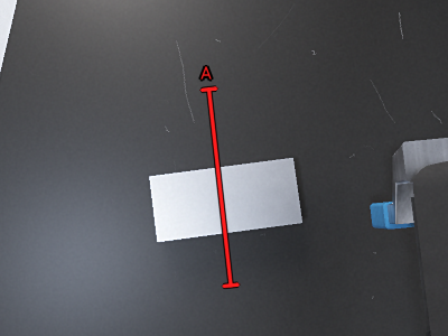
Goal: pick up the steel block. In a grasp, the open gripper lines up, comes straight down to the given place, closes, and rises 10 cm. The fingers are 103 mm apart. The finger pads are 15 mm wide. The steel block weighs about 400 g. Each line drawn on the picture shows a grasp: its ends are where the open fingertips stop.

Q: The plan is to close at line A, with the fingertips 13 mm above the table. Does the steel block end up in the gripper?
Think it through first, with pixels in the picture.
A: Open fingertips: [208, 89] and [230, 285]
Way in: clear.
The fingers overlap it by 8 mm from their tips.
Width at the pads: 33 mm
Once gripped, the pads press on it head-on.
Weight: about 400 g
Center of mass: [224, 200], 2 mm horizontally from the middle of where it's gripped
The pads can hold that.
Answer: Yes.
